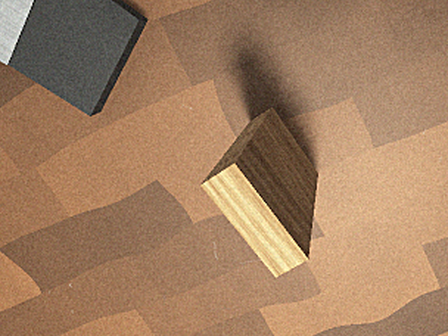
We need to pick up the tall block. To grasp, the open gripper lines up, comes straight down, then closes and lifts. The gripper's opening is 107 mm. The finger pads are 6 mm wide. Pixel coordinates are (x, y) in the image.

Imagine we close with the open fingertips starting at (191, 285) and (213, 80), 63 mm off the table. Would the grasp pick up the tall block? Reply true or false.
false
